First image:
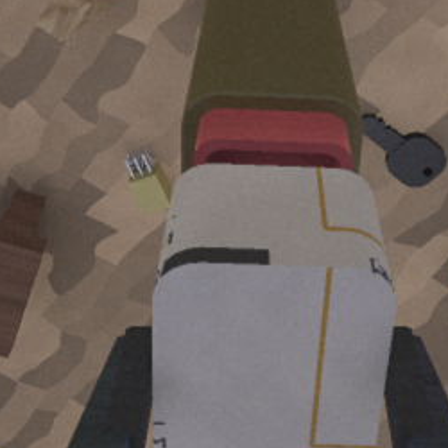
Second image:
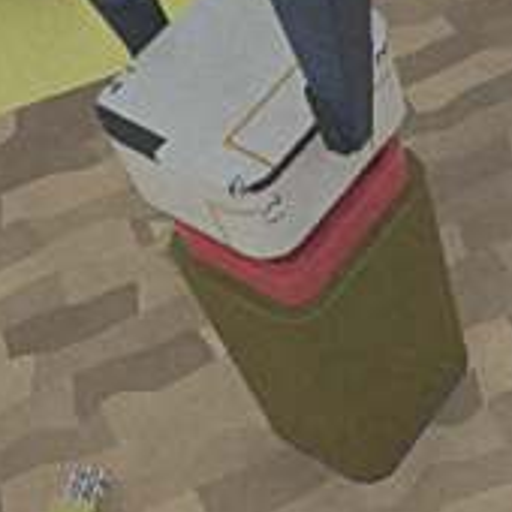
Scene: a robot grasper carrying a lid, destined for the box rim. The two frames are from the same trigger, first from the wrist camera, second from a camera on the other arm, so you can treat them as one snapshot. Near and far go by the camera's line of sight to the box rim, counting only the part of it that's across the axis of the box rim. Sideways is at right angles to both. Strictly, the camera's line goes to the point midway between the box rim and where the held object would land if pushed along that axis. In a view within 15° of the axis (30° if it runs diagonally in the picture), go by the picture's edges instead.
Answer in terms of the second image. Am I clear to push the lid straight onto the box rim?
Yes. It's lined up and straight, so guide it straight on.
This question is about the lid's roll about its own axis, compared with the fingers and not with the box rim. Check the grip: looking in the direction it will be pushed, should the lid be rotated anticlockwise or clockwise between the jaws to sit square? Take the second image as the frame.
It should be rotated anticlockwise between the jaws.
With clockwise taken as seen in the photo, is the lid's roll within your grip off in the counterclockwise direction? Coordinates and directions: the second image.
No
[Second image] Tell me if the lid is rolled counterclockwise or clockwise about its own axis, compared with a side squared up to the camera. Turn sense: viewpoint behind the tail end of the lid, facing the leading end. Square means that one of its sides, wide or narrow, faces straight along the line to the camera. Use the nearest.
Counterclockwise
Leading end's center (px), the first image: x=268, y=265
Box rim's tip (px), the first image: x=269, y=224
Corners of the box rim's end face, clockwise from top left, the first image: x=194, y=137, x=354, y=144, x=337, y=302, x=191, y=296
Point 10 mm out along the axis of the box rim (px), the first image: x=269, y=261
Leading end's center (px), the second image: x=274, y=144
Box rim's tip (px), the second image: x=287, y=177
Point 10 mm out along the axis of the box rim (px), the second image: x=276, y=148
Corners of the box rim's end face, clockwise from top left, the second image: x=287, y=80, x=409, y=139, x=287, y=285, x=161, y=217
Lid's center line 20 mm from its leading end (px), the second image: x=249, y=78
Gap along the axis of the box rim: 10.9 mm
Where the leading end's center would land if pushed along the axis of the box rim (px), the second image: x=287, y=176
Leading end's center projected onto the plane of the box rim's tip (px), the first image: x=268, y=223
